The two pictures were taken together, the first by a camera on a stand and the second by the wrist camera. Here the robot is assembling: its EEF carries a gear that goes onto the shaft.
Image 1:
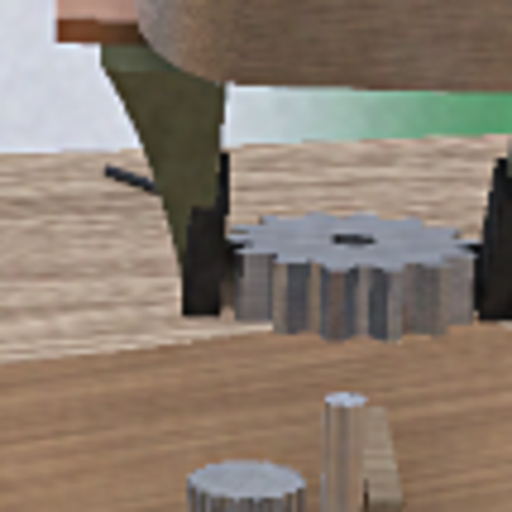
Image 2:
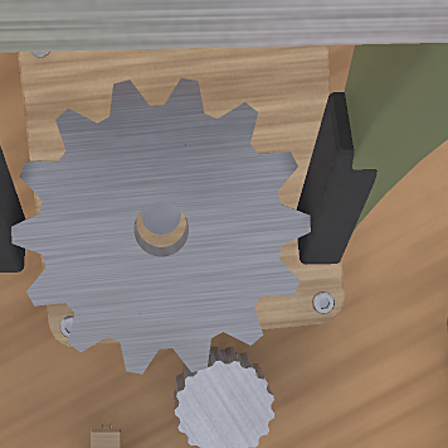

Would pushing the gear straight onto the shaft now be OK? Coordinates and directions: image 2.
Yes. It's lined up and straight, so slide it straight on.
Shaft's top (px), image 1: (345, 399)
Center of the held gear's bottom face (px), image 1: (349, 308)
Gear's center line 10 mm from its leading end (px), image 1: (352, 254)
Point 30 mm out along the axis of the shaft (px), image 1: (352, 238)
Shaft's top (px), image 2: (161, 214)
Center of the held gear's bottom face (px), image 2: (161, 222)
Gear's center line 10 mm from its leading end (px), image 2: (161, 227)
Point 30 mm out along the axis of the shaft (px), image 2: (161, 229)
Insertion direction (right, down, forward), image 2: [-0.02, -0.13, 0.99]
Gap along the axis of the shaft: 17.1 mm
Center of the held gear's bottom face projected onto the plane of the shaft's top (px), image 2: (161, 214)
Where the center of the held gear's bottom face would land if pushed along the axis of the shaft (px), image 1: (345, 399)
